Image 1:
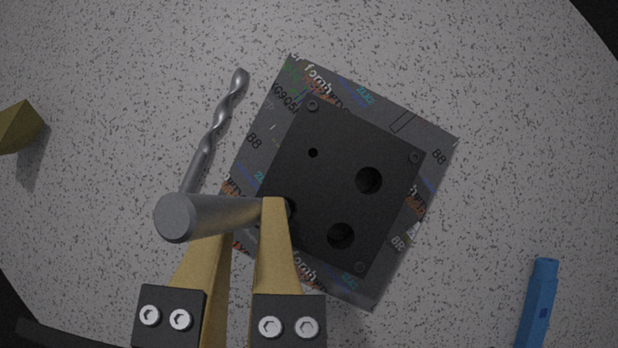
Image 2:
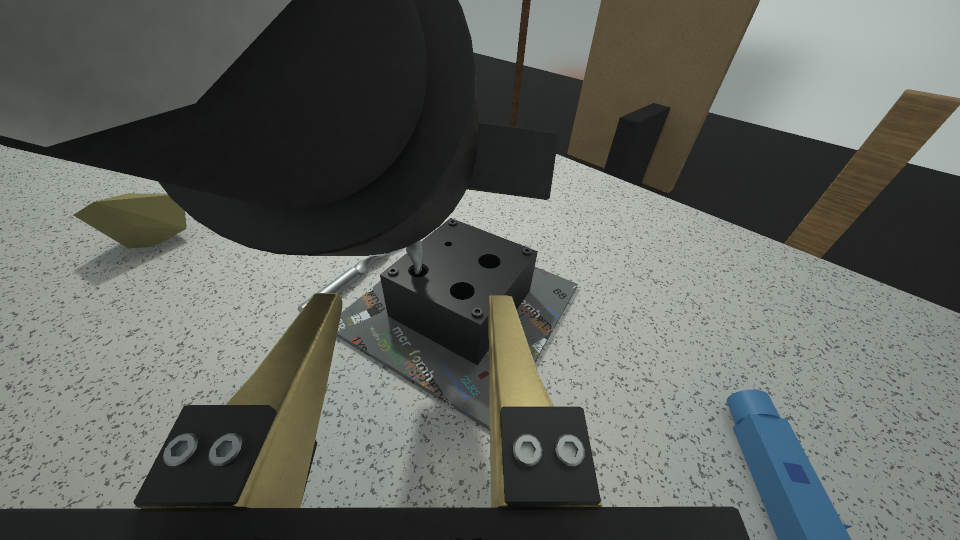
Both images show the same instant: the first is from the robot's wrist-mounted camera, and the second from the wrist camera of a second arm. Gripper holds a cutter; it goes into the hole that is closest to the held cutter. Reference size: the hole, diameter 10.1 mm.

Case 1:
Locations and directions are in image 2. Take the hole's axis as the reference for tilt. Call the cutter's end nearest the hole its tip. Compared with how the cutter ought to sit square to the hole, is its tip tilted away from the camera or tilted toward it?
Toward it

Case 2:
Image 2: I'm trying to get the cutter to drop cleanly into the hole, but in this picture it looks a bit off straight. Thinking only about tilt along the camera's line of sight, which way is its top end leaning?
Away from the camera

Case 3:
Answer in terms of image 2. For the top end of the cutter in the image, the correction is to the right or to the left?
right

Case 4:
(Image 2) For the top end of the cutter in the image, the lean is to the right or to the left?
left

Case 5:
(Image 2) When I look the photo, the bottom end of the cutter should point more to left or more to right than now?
left
